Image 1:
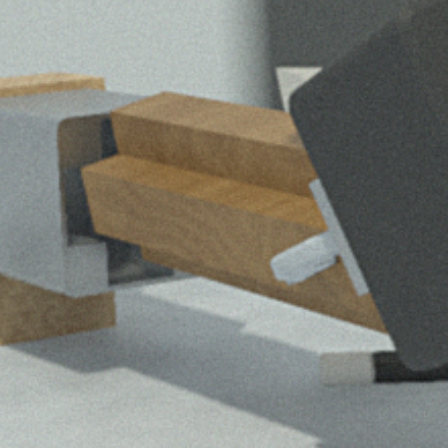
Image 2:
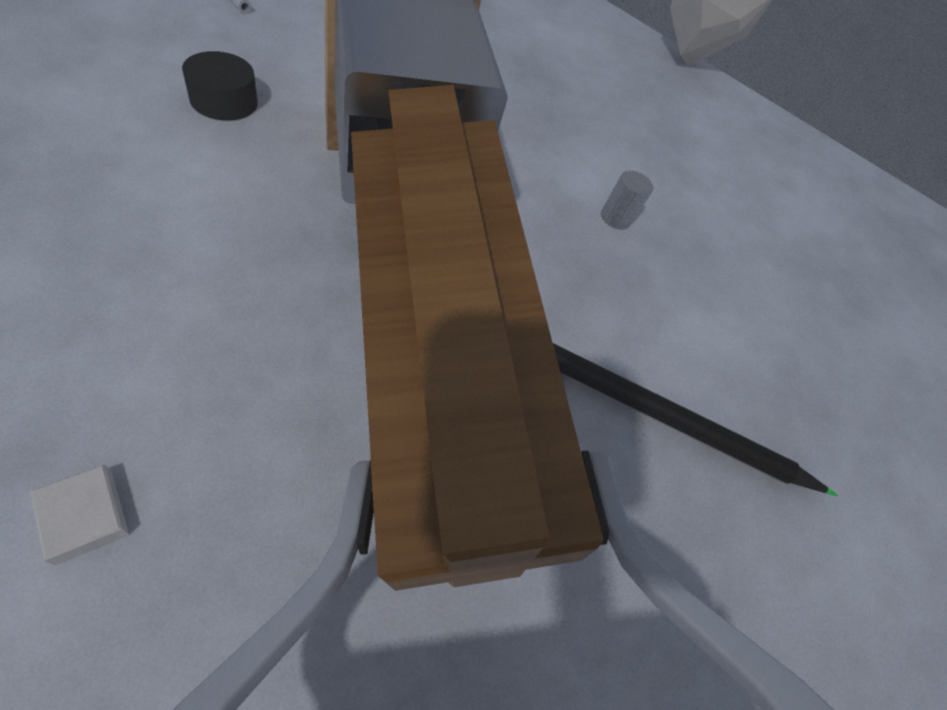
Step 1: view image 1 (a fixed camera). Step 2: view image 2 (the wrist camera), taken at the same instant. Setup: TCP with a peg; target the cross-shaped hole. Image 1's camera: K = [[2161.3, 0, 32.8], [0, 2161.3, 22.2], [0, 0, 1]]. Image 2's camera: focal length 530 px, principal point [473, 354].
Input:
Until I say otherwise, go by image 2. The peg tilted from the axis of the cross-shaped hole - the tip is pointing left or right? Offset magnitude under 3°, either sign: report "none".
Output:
none
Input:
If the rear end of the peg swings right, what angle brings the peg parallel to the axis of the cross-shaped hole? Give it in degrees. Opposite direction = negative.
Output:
1
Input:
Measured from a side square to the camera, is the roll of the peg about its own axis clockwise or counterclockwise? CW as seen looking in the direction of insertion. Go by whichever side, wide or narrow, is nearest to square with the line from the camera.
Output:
clockwise
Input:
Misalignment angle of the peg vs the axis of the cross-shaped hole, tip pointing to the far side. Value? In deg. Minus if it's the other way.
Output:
-1
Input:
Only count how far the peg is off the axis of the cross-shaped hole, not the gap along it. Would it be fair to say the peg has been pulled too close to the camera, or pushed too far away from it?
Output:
pulled
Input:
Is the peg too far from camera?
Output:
No
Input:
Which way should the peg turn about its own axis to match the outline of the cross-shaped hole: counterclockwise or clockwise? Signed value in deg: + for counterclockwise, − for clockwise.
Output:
-12
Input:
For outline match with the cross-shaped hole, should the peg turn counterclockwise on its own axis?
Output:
no
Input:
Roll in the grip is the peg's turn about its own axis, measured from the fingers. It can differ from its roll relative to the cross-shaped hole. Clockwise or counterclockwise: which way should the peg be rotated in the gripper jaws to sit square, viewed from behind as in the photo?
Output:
Counterclockwise
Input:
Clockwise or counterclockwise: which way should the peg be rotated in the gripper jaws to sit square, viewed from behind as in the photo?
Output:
Counterclockwise
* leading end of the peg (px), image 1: [151, 174]
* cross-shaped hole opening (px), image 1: [137, 198]
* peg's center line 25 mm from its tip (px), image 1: [203, 187]
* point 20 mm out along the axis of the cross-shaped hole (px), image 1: [178, 206]
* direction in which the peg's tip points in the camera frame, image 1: [-0.47, -0.06, 0.88]
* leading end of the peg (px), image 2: [425, 148]
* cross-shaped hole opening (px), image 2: [419, 150]
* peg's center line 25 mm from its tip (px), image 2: [434, 209]
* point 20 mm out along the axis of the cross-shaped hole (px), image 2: [427, 194]
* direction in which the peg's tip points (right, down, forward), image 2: [-0.15, -0.86, 0.48]
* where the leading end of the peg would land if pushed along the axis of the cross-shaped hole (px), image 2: [421, 130]
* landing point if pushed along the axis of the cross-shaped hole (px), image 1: [135, 171]
